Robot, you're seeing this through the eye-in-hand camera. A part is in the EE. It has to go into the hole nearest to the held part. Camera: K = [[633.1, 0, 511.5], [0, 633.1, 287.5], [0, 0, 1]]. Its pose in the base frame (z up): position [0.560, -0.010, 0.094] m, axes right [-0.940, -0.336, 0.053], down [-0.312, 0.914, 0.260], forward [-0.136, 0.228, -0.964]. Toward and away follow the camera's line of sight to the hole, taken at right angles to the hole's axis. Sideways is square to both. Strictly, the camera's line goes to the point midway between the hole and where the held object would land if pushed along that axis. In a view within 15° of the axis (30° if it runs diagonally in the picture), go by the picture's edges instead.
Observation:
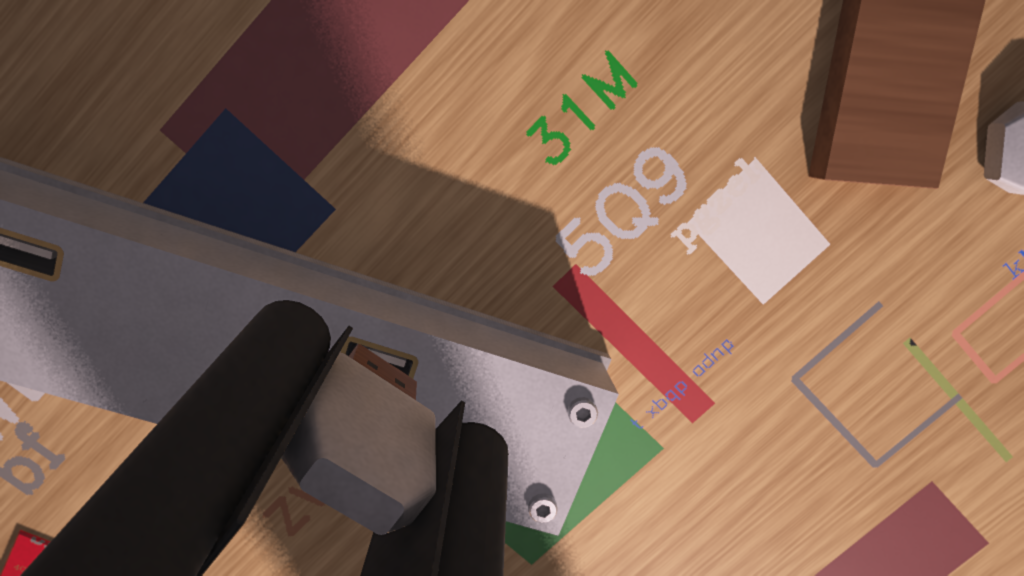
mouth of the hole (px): (378,362)
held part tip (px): (380,372)
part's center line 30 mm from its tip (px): (361,457)
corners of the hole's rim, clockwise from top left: (349,340), (413,360), (406,383), (342,364)
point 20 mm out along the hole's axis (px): (358,410)
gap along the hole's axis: 10.7 mm
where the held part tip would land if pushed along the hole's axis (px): (389,350)
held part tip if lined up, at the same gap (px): (368,385)
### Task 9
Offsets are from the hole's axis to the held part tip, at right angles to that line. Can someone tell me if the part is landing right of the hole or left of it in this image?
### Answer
It's landing right of it.
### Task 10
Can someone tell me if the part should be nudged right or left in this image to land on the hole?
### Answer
It should be nudged left.
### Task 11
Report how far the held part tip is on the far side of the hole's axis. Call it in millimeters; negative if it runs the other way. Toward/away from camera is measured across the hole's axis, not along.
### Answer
-3.0
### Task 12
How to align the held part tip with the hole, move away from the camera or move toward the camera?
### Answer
away
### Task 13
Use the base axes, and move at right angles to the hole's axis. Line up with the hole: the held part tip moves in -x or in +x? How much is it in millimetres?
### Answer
+x, 1.3 mm
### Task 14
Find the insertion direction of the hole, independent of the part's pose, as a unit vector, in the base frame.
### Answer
[0.00, 0.00, -1.00]
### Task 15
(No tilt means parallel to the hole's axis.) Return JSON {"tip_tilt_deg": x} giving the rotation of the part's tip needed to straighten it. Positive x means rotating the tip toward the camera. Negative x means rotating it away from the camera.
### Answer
{"tip_tilt_deg": 3.7}
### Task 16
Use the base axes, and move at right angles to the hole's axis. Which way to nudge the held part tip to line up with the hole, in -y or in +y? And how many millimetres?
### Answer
+y, 3.0 mm
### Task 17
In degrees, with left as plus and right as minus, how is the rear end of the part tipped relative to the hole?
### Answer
-2.7°
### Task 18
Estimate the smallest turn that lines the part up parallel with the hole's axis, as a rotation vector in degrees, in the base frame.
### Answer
[-4, 3, 0]
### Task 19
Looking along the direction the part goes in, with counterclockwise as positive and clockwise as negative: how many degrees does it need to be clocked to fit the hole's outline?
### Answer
18.2°
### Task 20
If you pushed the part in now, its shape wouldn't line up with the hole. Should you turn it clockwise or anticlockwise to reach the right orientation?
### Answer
Turn it anticlockwise.
